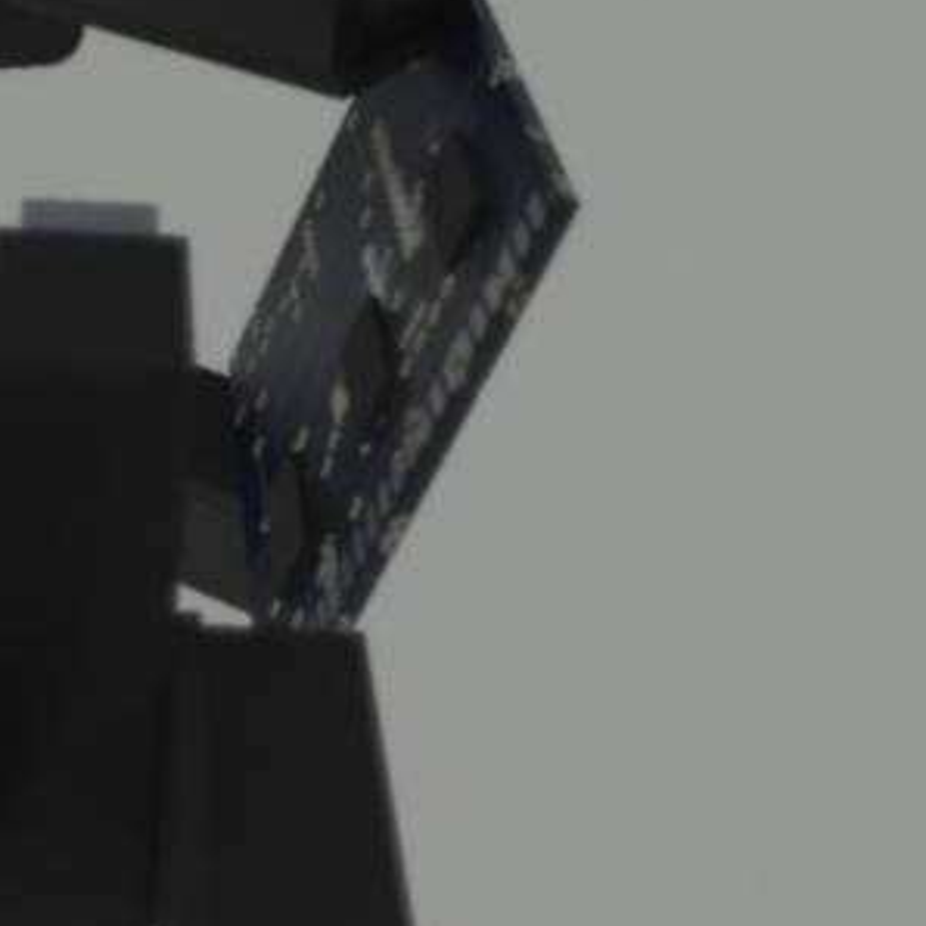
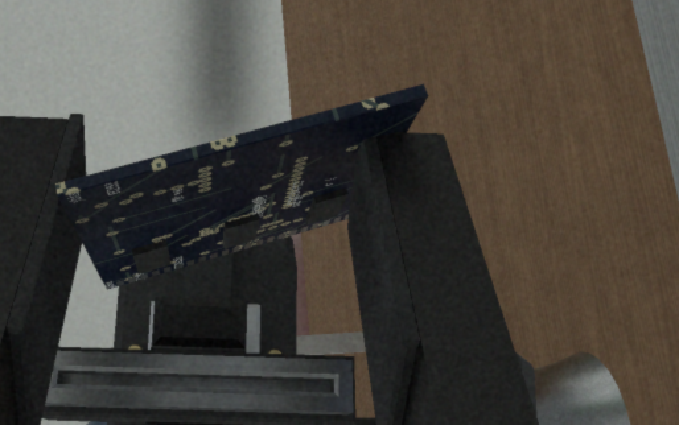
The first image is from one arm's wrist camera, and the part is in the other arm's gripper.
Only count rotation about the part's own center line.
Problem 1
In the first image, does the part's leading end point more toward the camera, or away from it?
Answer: Toward
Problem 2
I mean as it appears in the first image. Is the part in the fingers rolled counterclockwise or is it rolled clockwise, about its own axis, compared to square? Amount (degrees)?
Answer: 18° clockwise
